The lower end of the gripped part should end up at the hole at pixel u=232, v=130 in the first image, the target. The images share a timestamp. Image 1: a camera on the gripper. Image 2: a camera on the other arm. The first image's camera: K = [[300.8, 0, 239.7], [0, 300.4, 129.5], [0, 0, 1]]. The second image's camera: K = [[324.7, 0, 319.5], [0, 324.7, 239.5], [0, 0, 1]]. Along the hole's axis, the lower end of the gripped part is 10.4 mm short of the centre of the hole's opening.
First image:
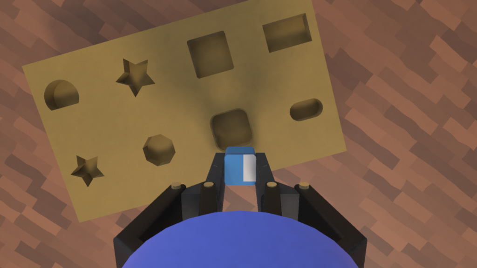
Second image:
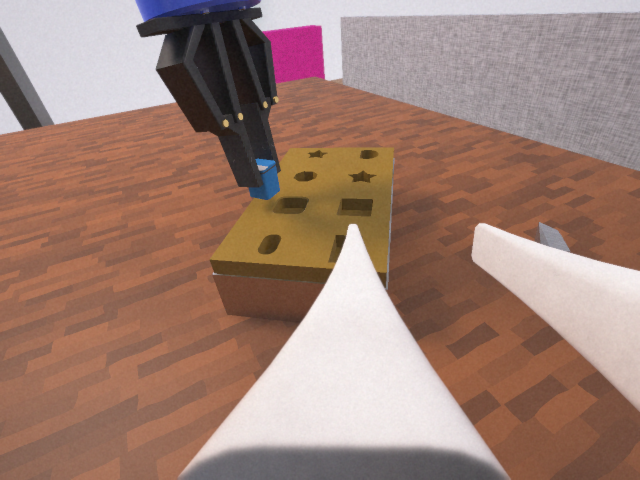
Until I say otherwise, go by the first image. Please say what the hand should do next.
Twist the gripped part 16 degrees anticlockwise, as seen from its back end. Shift the gripped part 5.8 mm to the left and 19.2 mm toward the top of the picture. Then push it straight in.
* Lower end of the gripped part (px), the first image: (240, 160)
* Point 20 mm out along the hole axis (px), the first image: (231, 134)
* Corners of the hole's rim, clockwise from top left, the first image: (208, 117), (245, 107), (254, 143), (219, 152)
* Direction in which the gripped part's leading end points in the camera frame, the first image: [0.00, -0.13, 0.99]
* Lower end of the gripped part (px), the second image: (265, 193)
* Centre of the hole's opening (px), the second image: (290, 204)
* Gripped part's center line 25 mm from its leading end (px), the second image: (259, 165)
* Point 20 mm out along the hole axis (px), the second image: (287, 183)
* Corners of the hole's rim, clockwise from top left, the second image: (280, 196), (309, 197), (301, 213), (270, 212)
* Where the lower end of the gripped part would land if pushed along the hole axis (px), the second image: (267, 204)
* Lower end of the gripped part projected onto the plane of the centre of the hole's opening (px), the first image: (240, 156)
